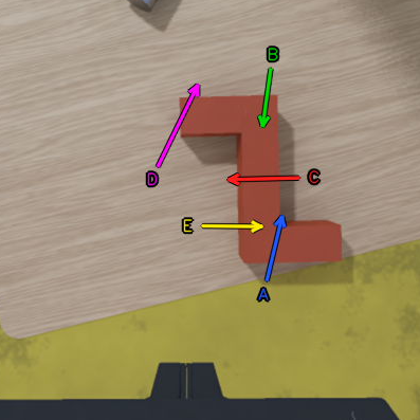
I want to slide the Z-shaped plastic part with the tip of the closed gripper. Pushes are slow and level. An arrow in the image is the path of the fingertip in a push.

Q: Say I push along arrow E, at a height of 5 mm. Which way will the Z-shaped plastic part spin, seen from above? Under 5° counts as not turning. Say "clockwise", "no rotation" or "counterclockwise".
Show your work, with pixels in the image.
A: The push goes from (203, 225) to (261, 226).
In the image, it goes mostly right.
The center of mass is at (257, 179).
The push's line passes below the center of mass.
Pushing right, below the center of mass, turns it counterclockwise.
Answer: counterclockwise
